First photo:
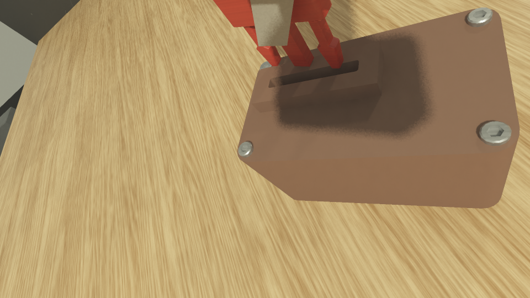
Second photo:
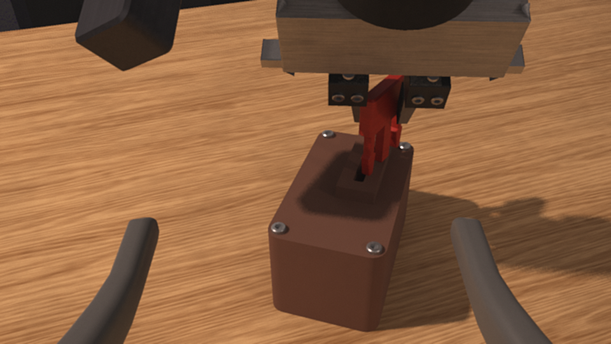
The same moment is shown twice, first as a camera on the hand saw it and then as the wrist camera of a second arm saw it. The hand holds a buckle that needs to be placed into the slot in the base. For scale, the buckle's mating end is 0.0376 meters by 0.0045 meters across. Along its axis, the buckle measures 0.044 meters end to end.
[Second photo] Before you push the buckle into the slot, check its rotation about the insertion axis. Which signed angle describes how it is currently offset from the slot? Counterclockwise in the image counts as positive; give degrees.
-17°
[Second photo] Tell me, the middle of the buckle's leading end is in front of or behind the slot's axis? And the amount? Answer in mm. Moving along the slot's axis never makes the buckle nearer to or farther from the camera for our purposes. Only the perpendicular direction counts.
behind, 2.2 mm
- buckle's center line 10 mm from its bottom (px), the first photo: (294, 45)
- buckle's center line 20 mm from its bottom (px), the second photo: (384, 125)
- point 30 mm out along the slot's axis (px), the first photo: (274, 16)
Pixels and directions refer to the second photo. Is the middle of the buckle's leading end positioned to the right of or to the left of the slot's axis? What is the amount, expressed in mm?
right, 7.6 mm
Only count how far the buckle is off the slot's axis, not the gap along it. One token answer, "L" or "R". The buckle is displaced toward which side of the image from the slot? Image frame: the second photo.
R
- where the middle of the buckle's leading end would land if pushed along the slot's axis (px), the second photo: (381, 158)
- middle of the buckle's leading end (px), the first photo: (304, 62)
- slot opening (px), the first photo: (310, 75)
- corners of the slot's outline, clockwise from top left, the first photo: (270, 78), (359, 59), (358, 70), (268, 88)
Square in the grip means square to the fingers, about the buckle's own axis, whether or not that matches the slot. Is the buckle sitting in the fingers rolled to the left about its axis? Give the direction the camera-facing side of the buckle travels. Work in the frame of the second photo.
yes
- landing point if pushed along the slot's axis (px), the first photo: (304, 63)
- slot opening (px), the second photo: (366, 160)
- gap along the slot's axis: 0.2 mm
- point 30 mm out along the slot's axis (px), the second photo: (369, 109)
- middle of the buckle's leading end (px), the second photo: (381, 158)
